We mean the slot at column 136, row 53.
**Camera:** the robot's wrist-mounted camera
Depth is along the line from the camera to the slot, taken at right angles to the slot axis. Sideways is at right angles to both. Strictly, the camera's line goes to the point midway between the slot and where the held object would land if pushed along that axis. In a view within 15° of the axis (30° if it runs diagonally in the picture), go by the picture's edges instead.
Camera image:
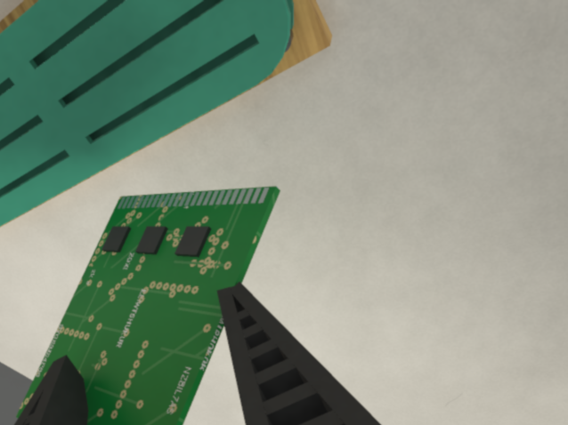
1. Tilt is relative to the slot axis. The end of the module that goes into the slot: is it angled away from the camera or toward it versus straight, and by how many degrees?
Toward the camera, 31°
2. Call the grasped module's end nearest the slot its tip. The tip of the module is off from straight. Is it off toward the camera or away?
toward
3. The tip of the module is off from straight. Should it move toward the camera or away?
away
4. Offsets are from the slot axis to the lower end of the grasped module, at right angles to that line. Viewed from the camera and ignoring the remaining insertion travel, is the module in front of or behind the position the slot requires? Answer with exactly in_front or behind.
behind
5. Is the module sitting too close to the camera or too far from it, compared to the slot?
Too far
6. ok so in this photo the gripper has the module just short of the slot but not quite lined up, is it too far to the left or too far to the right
too far to the right
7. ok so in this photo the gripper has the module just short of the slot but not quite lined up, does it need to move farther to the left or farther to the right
farther to the left
